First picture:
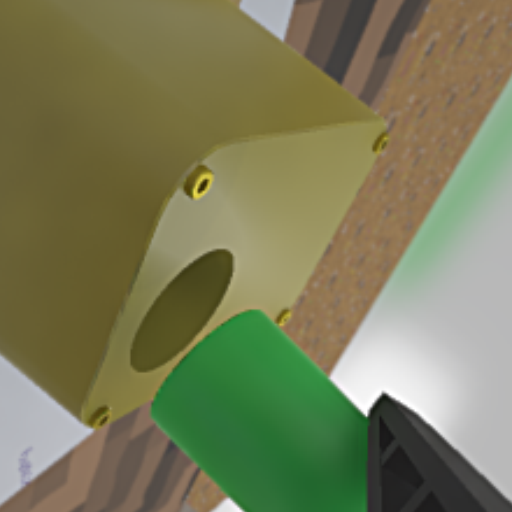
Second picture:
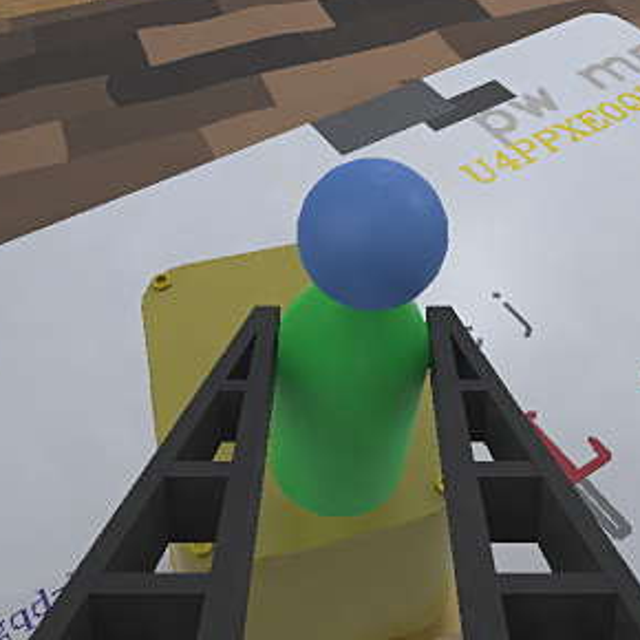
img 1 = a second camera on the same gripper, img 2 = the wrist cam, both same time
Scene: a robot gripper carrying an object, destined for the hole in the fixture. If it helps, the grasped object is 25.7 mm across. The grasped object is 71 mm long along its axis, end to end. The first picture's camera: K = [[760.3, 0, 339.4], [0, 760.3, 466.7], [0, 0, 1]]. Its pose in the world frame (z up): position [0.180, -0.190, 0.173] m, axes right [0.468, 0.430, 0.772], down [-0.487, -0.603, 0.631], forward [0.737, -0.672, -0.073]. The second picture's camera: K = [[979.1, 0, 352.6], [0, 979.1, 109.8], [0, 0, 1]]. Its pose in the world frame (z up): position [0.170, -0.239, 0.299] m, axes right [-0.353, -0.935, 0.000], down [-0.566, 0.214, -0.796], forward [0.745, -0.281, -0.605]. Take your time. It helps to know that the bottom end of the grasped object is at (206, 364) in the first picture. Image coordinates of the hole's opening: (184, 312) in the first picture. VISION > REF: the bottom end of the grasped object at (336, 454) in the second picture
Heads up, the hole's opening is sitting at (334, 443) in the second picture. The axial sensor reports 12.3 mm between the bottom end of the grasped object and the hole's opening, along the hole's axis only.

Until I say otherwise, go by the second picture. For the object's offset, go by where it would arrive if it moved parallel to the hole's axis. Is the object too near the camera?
Yes
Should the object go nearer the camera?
No
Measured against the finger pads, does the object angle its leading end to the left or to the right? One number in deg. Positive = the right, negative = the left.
-6
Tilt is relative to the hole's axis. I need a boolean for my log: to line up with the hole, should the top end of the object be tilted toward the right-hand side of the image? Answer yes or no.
no
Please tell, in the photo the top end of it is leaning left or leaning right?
right
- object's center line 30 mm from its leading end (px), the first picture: (334, 492)
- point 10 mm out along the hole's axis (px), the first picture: (226, 346)
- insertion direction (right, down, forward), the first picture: [-0.77, -0.63, 0.07]
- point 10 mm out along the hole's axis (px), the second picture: (333, 413)
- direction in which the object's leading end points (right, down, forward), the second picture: [-0.10, 0.78, 0.62]
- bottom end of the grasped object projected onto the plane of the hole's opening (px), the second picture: (337, 491)
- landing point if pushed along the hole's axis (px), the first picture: (151, 319)
